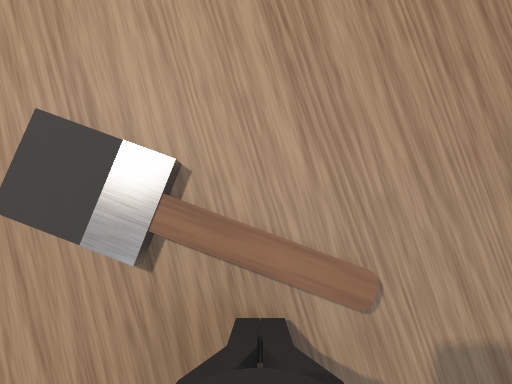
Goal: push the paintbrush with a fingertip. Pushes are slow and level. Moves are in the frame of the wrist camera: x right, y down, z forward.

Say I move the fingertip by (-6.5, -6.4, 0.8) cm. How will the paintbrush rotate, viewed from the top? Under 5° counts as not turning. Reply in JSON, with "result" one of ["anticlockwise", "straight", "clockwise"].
{"result": "straight"}
